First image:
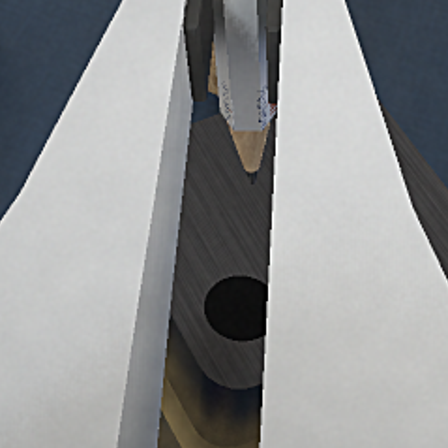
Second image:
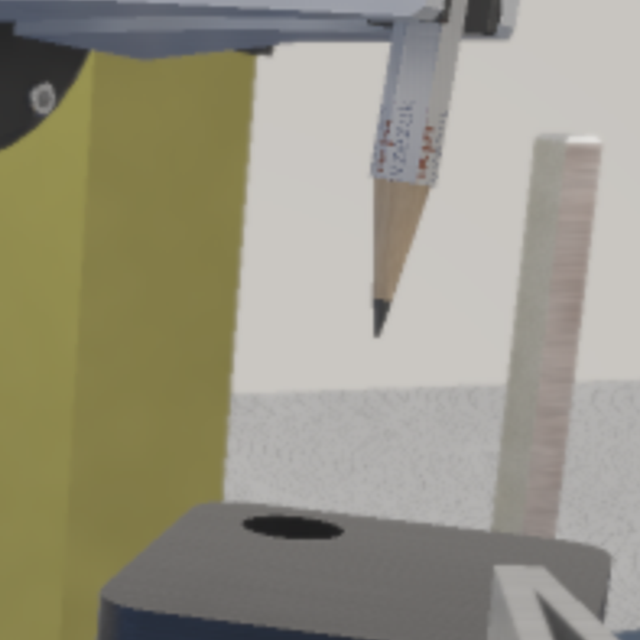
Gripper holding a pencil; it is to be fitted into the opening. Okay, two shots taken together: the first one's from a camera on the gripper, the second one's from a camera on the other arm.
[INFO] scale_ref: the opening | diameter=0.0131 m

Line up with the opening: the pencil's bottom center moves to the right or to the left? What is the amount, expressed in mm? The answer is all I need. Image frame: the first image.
right, 1.4 mm
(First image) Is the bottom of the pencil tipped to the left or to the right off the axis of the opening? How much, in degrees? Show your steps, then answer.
Bottom at [252, 182]
30 mm back along its center line: [245, 60]
If it were straight, that would be at [270, 62]
The difference has a component of 24.6 px to the left
At about 7.39 px/mm, that's 24.6 / 7.39 = 3.3 mm
Its rear end leans asin(3.3 / 30) = 6° that way, so its bottom points to the right
=> right, 6 degrees
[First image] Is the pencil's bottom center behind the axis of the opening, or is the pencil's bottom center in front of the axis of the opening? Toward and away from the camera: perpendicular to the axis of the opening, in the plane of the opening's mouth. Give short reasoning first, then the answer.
The first image: bottom at [252, 182], opening at [241, 307]
The second image: bottom at [376, 337], opening at [292, 527]
Let g be the gap along the axis, d the offset away from the first image's camera, and s the offset to the right in the first image
s ≈ -1.4 mm
In the first image it looks 20.2 mm out along the axis: 0.43 g + 0.9 d + 0.01 s = 20.2
In the second image it looks 23.7 mm out along the axis: 0.97 g - 0.16 d - 0.16 s = 23.7
Solving: g = 25.9 mm, d = 10.1 mm
=> behind
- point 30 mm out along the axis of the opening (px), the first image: [255, 223]
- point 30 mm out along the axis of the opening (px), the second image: [313, 291]
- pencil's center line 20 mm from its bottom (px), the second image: [404, 171]
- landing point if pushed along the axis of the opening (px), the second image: [356, 544]
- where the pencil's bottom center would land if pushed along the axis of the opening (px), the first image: [241, 257]
